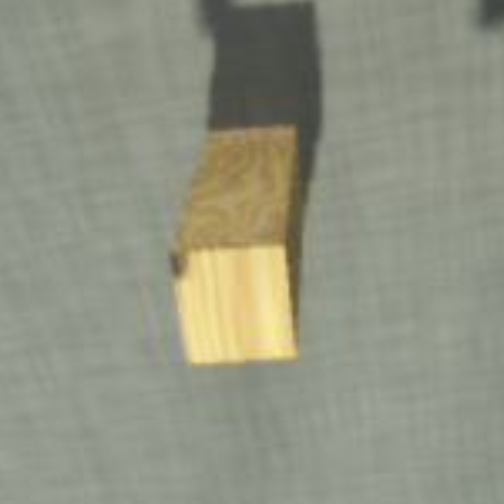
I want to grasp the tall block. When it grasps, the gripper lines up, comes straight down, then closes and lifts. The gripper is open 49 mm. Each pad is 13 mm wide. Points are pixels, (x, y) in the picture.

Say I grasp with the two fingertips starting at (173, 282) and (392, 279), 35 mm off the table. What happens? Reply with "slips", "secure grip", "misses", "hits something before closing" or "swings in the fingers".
secure grip
